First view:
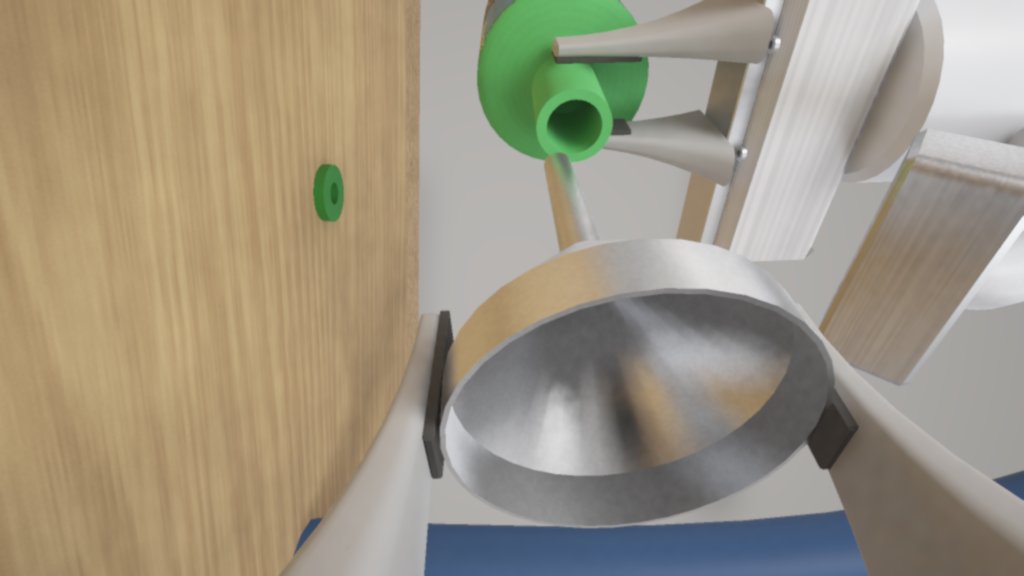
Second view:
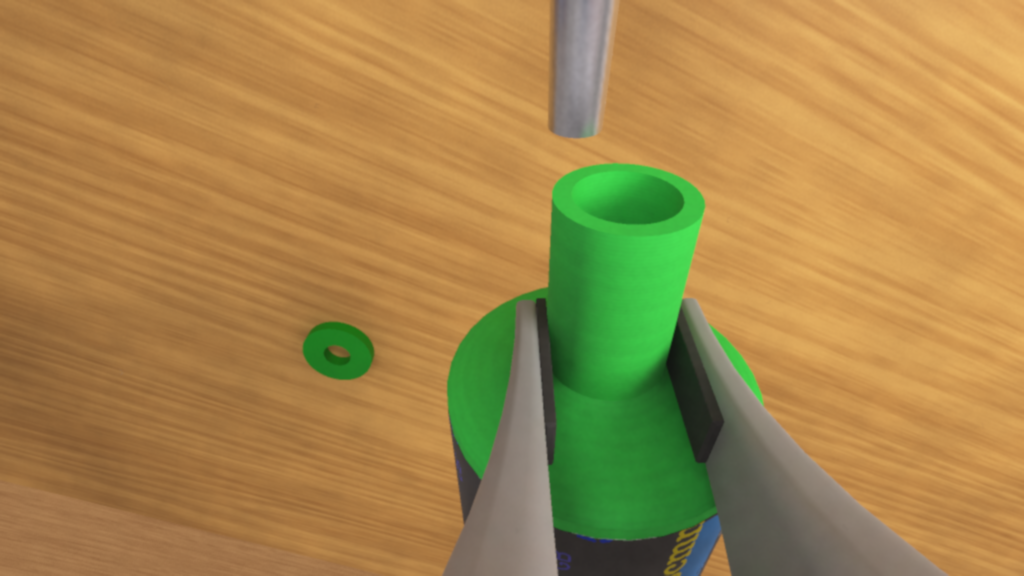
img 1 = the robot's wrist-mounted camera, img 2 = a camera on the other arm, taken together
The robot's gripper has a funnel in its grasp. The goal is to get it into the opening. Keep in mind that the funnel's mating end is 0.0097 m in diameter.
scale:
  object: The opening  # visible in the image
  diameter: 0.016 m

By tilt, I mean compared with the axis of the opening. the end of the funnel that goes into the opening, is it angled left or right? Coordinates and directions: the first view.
left

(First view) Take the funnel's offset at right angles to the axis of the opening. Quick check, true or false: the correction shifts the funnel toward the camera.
True

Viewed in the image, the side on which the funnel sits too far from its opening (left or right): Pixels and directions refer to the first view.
Left
